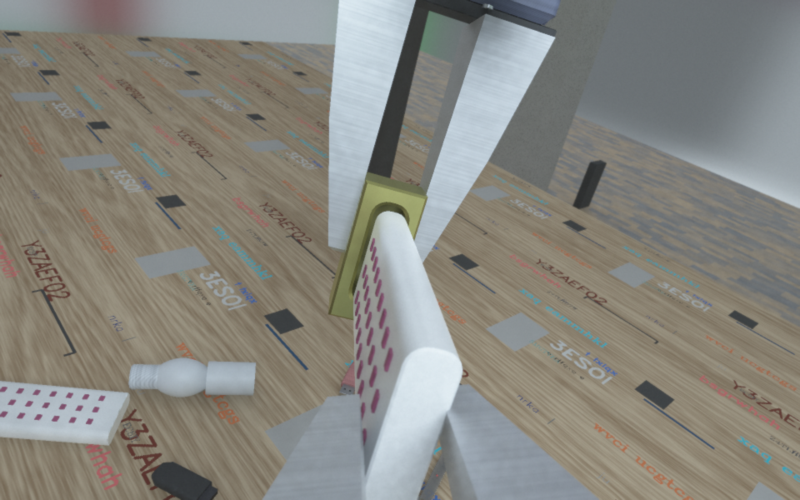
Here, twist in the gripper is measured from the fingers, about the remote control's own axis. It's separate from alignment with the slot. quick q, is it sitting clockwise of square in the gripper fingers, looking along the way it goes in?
yes
